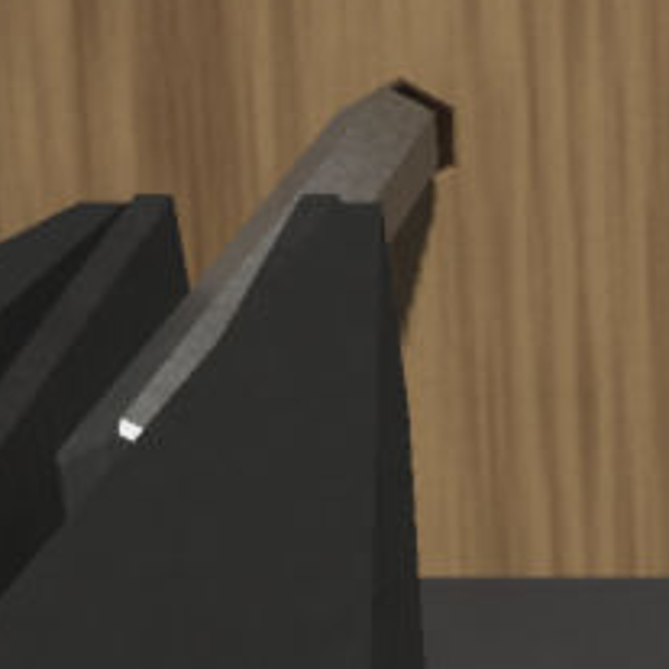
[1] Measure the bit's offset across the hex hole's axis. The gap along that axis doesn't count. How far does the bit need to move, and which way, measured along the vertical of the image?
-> 0.9 mm toward the bottom
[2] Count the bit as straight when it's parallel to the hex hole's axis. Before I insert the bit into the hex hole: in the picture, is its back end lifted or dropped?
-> Dropped
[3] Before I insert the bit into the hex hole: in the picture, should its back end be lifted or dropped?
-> Lifted
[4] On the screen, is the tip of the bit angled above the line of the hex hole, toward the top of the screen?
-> Yes
